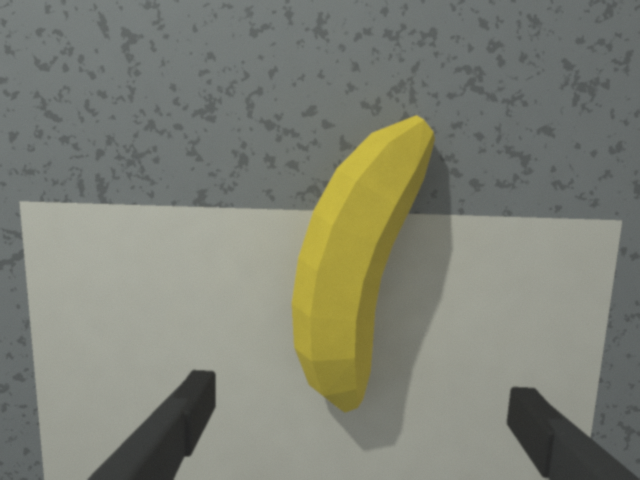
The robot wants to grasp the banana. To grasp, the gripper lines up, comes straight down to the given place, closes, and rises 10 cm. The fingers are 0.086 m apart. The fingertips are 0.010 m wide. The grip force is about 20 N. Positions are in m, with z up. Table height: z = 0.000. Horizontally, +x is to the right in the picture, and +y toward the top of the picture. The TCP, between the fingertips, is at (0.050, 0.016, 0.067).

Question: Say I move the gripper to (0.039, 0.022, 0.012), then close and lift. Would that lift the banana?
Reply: Yes

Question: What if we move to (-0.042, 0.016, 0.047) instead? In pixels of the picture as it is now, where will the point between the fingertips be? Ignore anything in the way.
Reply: (93, 360)

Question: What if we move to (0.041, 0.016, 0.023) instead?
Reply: (329, 337)

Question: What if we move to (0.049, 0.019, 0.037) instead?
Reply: (350, 344)

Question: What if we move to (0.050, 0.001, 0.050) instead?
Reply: (356, 408)

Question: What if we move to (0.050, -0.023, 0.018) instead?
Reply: (352, 418)

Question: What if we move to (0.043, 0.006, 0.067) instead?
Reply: (334, 425)
